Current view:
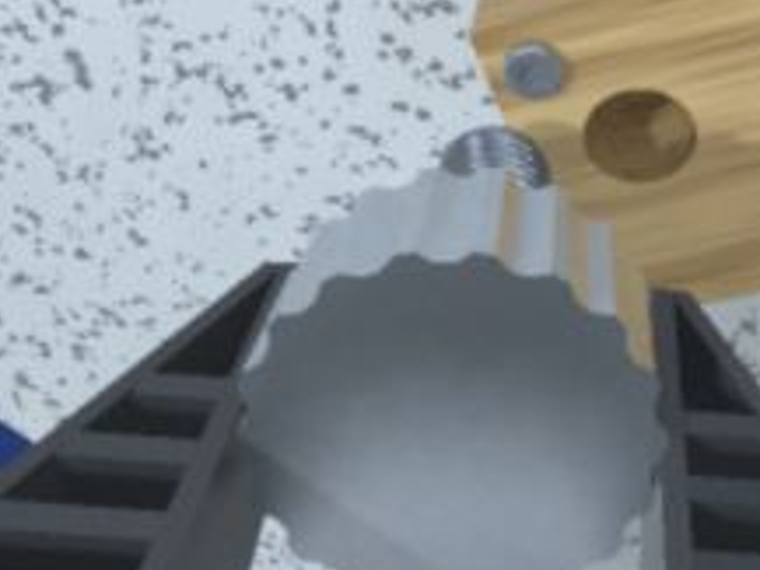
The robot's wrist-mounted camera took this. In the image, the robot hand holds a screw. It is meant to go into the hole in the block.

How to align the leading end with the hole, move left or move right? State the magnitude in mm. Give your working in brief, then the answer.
Leading end at (495, 175), hole at (639, 137)
Gap along the axis ≈ 8.7 mm
Pushed straight in, it lands at (504, 127)
Its miss has a component of 135.8 px left
Scale that way ≈ 9.03 px/mm
Offset = 135.8 / 9.03 = 15.0 mm
Answer: 15.0 mm right
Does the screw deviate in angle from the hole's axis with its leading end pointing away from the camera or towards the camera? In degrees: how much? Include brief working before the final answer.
If it were straight, the screw would be seen about 37° from end-on
It's seen about 27° from end-on
Its back end leans 37 - 27 = 10° towards the camera, so its leading end points away from the camera
Answer: 10° away
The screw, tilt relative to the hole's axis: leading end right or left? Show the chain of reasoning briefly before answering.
Leading end at (495, 175)
30 mm back along its center line: (466, 355)
If it were straight, that would be at (453, 412)
The difference has a component of 11.2 px right
At about 13.2 px/mm, that's 11.2 / 13.2 = 0.8 mm
Its back end leans asin(0.8 / 30) = 2° that way, so its leading end points left
Answer: left
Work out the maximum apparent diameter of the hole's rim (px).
115
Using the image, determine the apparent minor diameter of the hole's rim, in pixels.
94
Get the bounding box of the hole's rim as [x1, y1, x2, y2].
[582, 88, 697, 183]
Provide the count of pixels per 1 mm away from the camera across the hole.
7.5
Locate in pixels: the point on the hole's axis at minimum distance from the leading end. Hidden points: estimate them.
(641, 185)
